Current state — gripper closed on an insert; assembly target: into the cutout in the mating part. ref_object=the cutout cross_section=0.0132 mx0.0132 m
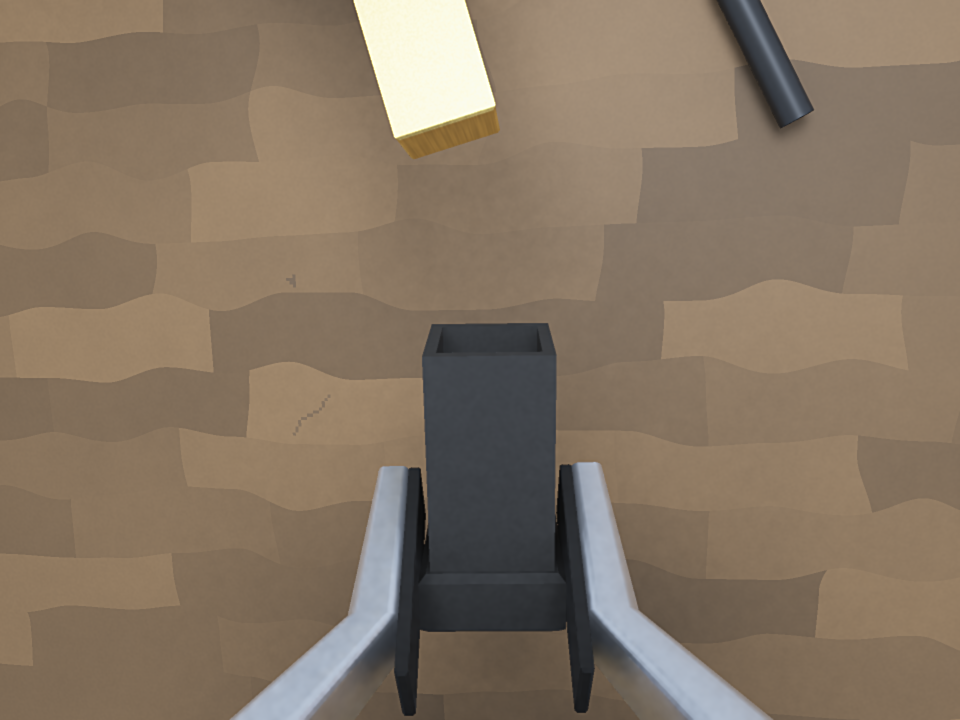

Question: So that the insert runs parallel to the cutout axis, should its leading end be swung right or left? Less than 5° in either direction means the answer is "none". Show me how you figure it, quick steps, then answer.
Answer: Leading end at [451, 136]
10 mm back along its center line: [428, 59]
If it were straight, that would be at [449, 51]
The difference has a component of 21.5 px left
At about 8.06 px/mm, that's 21.5 / 8.06 = 2.7 mm
Its back end leans asin(2.7 / 10) = 16° that way, so its leading end points right
Answer: left
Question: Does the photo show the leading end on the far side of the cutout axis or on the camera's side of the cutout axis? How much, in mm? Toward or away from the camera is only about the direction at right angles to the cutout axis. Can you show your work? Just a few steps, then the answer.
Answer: Leading end at [451, 136], cutout at [489, 338]
Gap along the axis ≈ 25.8 mm
Pushed straight in, it lands at [456, 334]
Its miss has a component of 5.1 px away from the camera
Scale that way ≈ 1.91 px/mm
Offset = 5.1 / 1.91 = 2.7 mm
Answer: 2.7 mm to the far side
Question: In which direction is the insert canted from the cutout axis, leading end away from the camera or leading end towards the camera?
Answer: towards
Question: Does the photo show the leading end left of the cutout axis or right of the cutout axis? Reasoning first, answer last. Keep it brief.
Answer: Leading end at [451, 136], cutout at [489, 338]
Gap along the axis ≈ 25.8 mm
Pushed straight in, it lands at [456, 334]
Its miss has a component of 33.1 px left
Scale that way ≈ 7.48 px/mm
Offset = 33.1 / 7.48 = 4.4 mm
Answer: left
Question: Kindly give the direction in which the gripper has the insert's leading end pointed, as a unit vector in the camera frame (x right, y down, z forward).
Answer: [0.29, 0.96, 0.03]
